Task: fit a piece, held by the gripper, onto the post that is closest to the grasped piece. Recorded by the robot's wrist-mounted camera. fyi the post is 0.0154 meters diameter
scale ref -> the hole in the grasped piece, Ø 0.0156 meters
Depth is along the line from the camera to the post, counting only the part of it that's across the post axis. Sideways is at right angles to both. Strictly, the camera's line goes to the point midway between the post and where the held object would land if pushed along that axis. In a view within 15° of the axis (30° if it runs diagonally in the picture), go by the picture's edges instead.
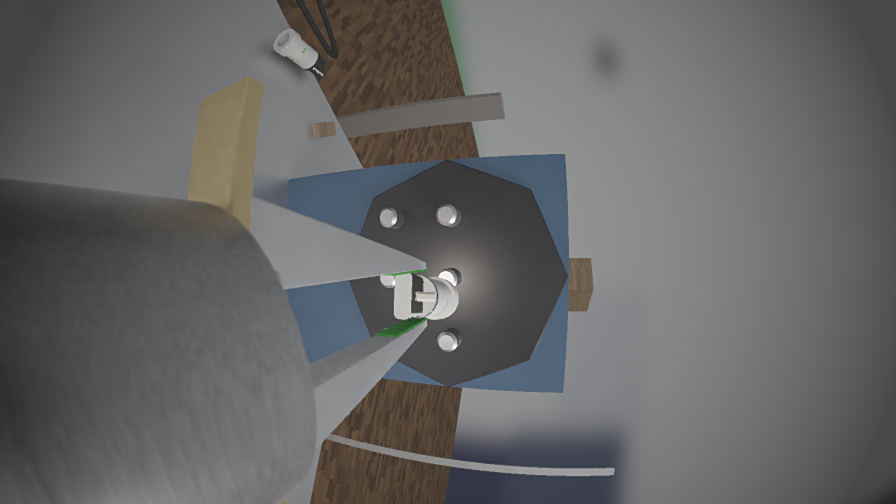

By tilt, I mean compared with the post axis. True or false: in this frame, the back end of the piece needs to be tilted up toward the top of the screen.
False
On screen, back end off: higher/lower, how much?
Higher, 7°
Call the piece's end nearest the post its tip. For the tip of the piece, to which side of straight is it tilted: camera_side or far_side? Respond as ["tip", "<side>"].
["tip", "far_side"]
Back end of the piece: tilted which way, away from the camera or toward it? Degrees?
Toward the camera, 6°
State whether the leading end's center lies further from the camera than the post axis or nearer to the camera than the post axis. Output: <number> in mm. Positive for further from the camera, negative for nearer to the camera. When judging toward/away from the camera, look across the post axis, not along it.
4
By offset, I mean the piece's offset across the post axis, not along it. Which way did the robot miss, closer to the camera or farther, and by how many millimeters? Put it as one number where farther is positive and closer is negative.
+4 mm
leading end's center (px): [438, 298]
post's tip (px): [445, 279]
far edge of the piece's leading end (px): [420, 304]
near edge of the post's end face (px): [453, 276]
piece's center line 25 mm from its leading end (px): [428, 297]
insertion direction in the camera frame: [0.27, 0.00, 0.96]
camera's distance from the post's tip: 24.3 cm
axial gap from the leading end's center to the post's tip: 17 mm
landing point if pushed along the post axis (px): [445, 295]
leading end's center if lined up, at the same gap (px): [438, 281]
